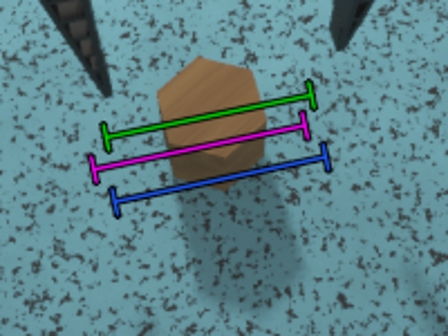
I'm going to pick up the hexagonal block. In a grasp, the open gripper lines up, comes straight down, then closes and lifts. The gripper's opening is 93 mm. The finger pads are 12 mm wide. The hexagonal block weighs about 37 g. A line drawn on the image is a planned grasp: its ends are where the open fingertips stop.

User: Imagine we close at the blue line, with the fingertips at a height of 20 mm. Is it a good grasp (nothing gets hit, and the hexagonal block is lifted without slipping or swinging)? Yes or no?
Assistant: No
